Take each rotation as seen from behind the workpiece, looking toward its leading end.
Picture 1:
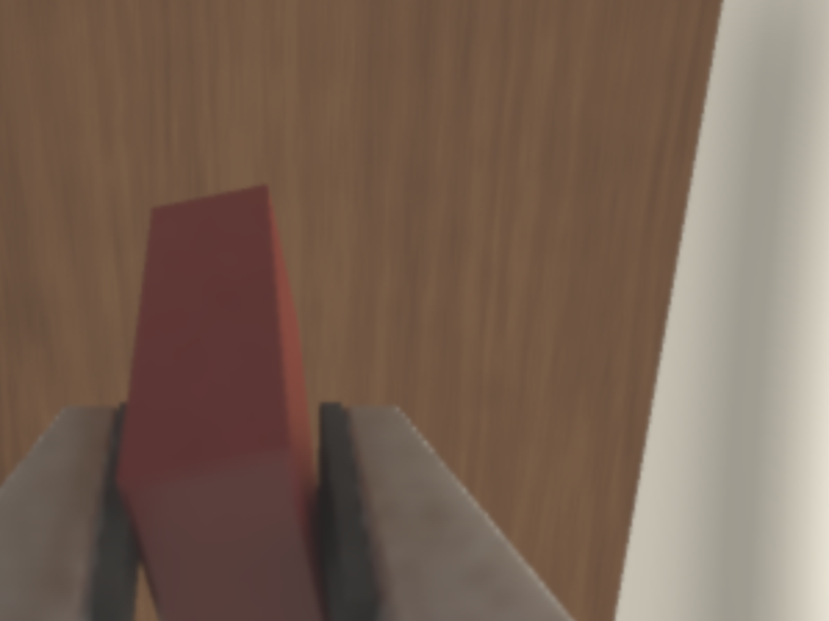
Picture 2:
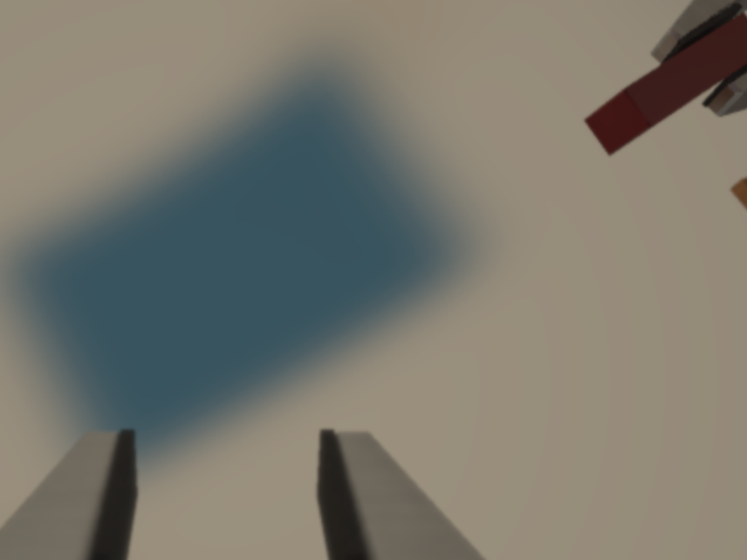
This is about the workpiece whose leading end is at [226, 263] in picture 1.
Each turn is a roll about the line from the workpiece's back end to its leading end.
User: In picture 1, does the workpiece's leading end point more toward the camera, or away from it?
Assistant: Away
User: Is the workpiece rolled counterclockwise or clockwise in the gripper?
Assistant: Counterclockwise
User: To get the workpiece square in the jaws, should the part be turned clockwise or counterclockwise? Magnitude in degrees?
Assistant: Clockwise, 12°
